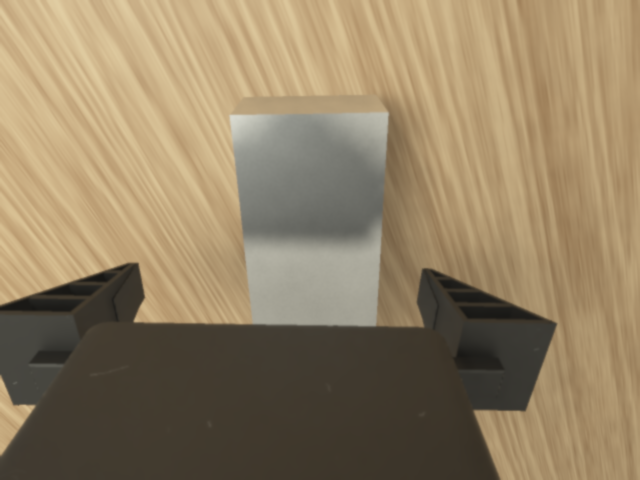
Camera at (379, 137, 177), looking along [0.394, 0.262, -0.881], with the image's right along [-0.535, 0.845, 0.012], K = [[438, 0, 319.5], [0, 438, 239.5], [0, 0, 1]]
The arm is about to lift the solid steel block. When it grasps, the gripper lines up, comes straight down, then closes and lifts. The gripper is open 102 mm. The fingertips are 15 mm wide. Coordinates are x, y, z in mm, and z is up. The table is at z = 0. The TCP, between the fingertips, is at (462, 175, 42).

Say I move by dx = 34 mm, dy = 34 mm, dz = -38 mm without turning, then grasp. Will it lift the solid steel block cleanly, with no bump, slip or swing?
No.
